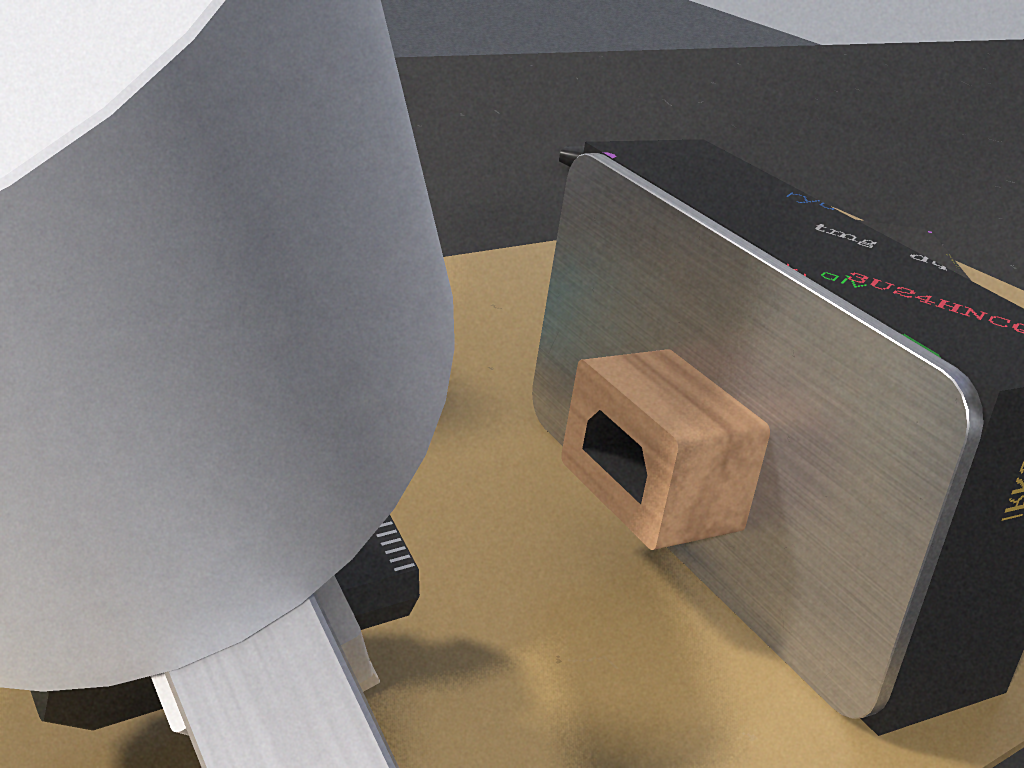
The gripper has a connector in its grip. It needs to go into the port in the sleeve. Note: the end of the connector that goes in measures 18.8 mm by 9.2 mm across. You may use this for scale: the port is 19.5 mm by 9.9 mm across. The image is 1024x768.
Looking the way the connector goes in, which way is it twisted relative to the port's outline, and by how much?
Clockwise, 22°
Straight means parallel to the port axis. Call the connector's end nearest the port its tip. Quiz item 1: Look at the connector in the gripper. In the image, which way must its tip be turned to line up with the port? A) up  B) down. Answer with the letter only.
B
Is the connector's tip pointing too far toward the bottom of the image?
No
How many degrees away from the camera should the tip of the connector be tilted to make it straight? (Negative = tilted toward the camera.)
-4°
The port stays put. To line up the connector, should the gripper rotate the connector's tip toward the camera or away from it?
Rotate the tip 4° toward the camera.
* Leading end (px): (393, 550)
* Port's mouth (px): (615, 452)
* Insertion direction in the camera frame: [0.87, -0.11, 0.49]
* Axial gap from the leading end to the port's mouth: 45 mm
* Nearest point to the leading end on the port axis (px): (383, 490)
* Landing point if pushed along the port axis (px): (625, 506)
